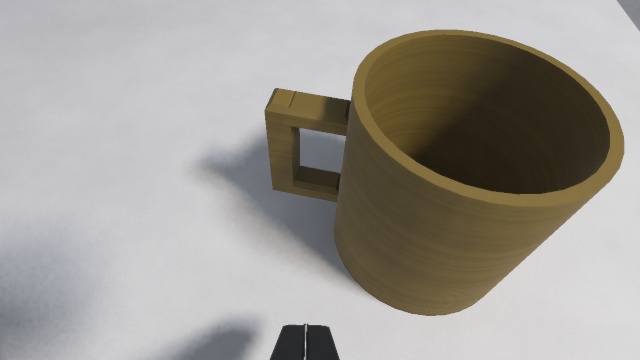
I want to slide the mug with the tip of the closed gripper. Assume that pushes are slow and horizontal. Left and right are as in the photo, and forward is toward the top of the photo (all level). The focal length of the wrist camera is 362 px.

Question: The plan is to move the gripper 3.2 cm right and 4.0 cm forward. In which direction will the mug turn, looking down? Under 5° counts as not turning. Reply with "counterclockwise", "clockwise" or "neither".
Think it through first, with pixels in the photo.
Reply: The push goes from [305, 330] to [396, 216].
In the photo, it goes mostly up.
The center of mass is at [421, 187]. Projected to the push's height, it's at [422, 183].
The push's line passes through the center of mass.
Pushing up, through the center of mass, slides it with almost no turn.
Answer: neither

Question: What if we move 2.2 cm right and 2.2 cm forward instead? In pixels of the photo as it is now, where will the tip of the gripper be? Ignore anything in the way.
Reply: [373, 260]

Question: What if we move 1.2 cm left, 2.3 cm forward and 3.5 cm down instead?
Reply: [277, 297]

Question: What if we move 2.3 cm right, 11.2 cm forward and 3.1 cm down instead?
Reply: [352, 134]
